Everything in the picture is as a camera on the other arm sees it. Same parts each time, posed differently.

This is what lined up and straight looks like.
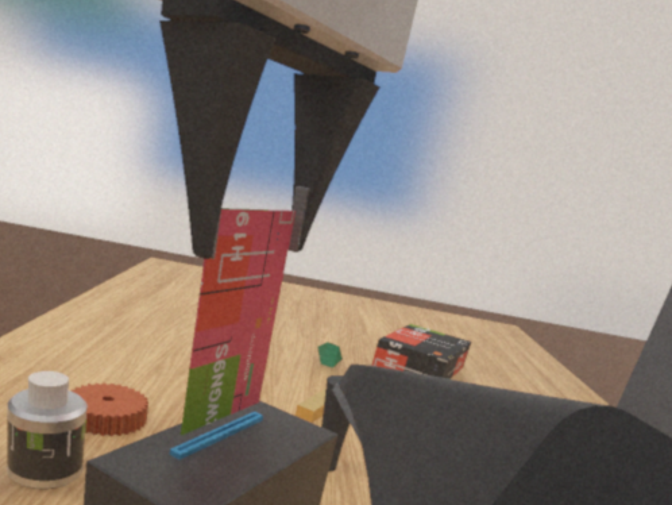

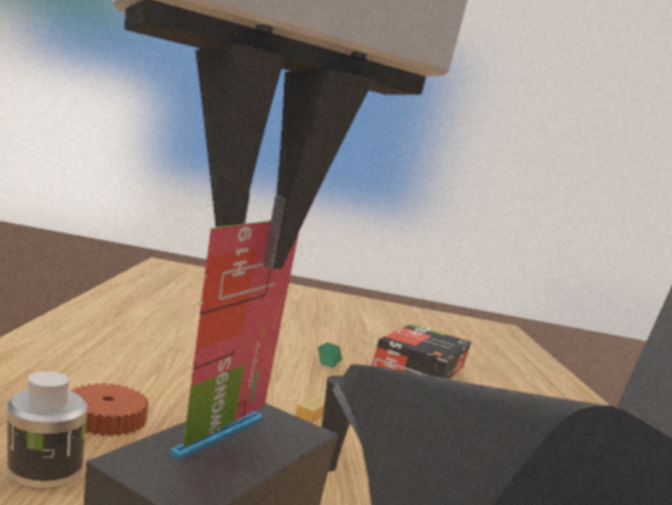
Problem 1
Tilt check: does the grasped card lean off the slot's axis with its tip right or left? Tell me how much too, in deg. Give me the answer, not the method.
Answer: 0 degrees
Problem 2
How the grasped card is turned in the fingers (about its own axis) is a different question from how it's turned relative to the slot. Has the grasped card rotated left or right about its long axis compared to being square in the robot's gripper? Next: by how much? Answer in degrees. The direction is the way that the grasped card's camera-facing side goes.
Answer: 26 degrees right
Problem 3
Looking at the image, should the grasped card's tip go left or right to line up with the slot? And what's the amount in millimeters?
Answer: 2.2 mm left
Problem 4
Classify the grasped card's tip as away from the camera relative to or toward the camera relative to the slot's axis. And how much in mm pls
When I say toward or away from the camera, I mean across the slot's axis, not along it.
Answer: 1.4 mm toward
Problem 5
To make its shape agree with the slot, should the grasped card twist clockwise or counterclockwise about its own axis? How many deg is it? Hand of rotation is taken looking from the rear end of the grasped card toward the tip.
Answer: 1 degree counterclockwise
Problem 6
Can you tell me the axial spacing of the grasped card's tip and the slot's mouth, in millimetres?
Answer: 3.6

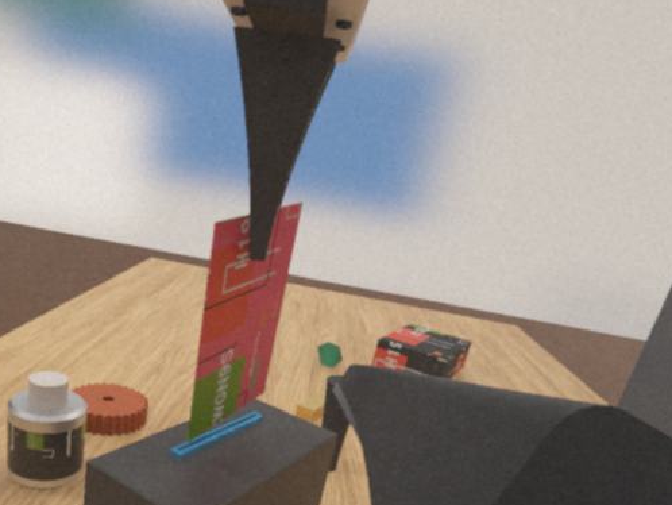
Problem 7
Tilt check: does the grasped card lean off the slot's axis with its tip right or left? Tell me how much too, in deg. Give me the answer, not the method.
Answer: 0 degrees
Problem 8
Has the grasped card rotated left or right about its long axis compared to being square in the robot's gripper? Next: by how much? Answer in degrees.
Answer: 28 degrees left
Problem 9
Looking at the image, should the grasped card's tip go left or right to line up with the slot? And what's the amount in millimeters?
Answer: 2.2 mm left
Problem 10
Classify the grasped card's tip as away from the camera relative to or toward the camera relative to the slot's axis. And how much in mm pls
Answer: 1.4 mm toward
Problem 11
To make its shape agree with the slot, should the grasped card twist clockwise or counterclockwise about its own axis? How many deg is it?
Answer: 2 degrees clockwise
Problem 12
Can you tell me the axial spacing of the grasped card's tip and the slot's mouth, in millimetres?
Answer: 8.4
